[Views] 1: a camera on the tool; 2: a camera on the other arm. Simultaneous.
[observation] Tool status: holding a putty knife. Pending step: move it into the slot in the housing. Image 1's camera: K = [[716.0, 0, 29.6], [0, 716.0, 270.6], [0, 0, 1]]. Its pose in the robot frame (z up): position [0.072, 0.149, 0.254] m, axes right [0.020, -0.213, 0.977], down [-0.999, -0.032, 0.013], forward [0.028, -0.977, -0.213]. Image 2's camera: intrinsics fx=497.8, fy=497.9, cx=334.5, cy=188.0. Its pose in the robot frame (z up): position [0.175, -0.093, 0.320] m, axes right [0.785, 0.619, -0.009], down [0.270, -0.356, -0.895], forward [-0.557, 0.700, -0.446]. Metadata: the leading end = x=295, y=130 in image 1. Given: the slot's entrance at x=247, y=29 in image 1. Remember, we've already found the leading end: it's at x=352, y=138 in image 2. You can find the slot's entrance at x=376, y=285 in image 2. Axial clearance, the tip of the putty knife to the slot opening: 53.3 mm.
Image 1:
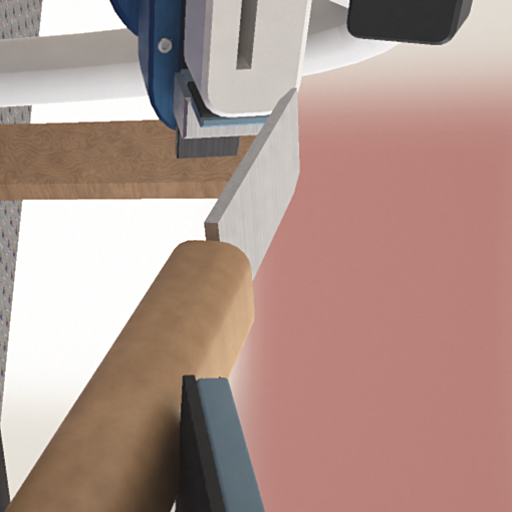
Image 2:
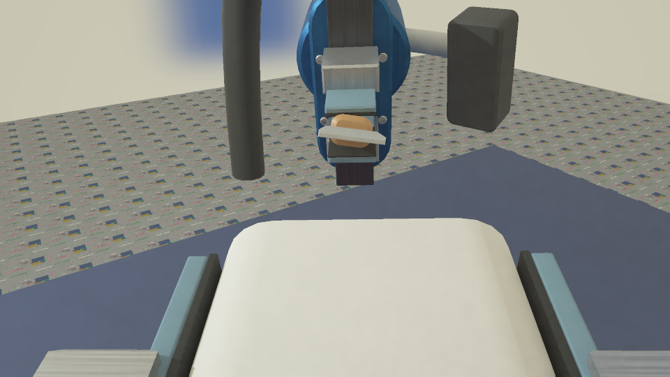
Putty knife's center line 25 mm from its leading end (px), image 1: x=263, y=191
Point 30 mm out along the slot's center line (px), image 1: x=276, y=67
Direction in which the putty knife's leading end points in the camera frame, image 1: [0.47, -0.54, 0.70]
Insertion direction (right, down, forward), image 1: [0.04, -0.56, 0.83]
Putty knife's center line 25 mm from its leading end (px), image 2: x=351, y=134
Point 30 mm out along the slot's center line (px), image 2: x=372, y=184
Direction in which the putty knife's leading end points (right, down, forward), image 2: [-0.03, 0.15, -0.99]
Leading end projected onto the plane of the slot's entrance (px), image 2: x=348, y=292
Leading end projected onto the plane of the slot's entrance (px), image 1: x=239, y=48
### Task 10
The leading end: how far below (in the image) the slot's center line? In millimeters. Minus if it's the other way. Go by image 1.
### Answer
4.9
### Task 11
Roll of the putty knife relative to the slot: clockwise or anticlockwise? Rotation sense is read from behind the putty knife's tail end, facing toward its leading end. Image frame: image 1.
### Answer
Anticlockwise
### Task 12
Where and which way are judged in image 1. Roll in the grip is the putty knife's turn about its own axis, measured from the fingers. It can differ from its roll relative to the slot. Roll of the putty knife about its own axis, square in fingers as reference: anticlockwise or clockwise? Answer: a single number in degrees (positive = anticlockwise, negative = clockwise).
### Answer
9
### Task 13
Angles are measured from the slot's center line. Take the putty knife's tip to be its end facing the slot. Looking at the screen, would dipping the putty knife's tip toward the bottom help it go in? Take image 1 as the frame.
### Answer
Yes
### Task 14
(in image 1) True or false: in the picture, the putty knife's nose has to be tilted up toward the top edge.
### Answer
False
